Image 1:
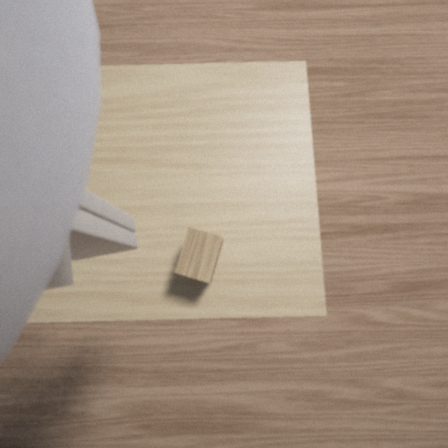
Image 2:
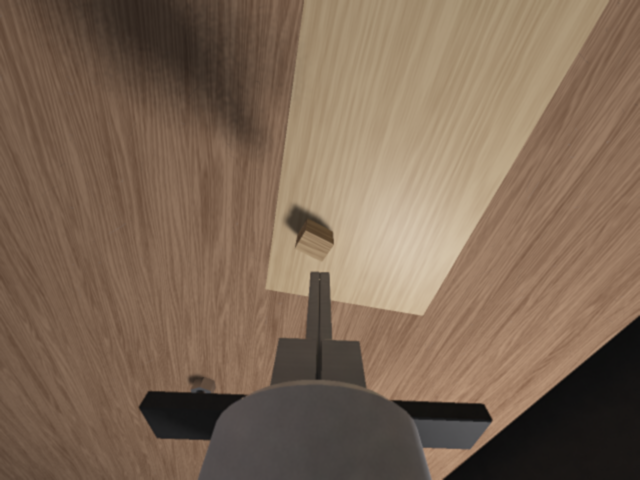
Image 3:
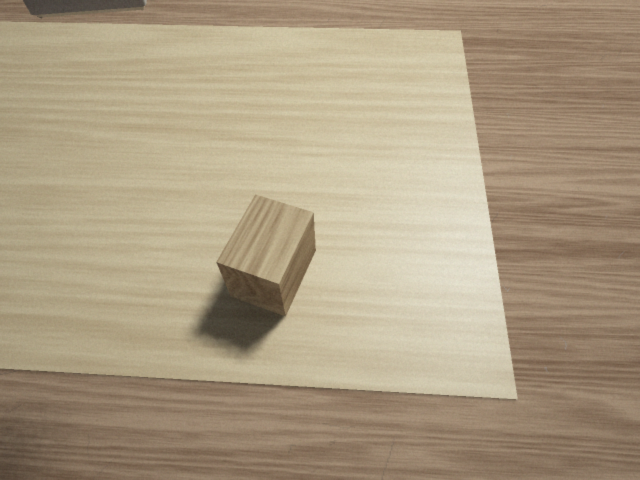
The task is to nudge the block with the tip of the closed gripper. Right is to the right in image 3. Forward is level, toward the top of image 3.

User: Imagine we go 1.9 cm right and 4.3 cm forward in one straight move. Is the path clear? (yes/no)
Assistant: yes
